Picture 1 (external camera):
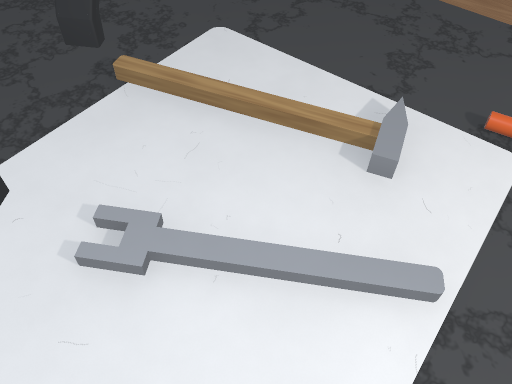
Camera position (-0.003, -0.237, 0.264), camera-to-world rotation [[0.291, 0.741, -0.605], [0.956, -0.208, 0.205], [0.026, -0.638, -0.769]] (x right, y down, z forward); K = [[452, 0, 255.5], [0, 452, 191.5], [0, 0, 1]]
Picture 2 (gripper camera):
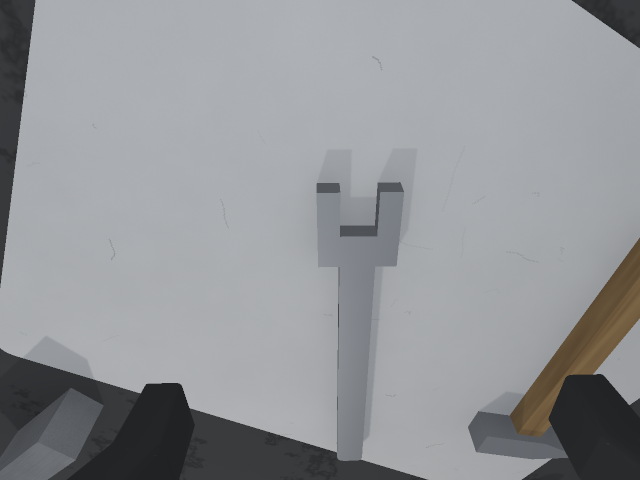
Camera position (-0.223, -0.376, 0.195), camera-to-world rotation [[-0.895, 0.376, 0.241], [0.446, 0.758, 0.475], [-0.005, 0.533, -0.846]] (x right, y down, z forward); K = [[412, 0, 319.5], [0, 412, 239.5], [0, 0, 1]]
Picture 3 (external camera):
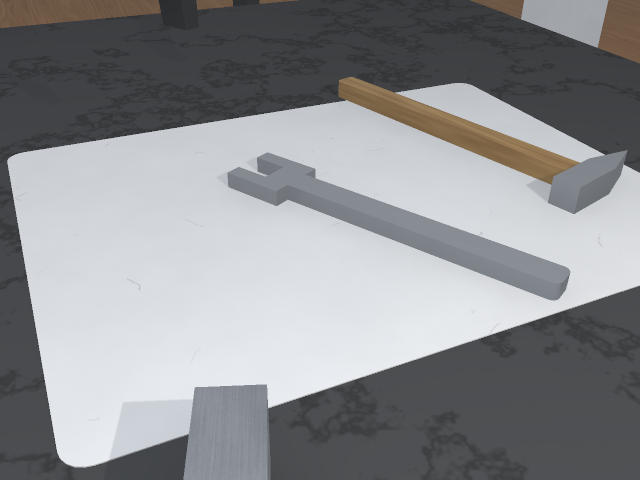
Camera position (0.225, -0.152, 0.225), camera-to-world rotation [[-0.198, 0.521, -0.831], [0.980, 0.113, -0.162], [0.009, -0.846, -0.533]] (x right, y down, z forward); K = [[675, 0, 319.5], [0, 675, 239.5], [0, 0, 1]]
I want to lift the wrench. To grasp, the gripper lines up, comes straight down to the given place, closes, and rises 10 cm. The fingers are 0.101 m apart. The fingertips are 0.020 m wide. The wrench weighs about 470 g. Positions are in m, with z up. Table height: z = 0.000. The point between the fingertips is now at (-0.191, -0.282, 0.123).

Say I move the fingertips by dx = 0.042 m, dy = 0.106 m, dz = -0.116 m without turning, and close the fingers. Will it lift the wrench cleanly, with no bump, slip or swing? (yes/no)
yes

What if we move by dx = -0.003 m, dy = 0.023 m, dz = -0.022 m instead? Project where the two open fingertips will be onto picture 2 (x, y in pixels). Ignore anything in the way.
(254, 386) and (547, 380)

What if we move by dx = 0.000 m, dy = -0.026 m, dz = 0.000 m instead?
(126, 347) and (537, 337)
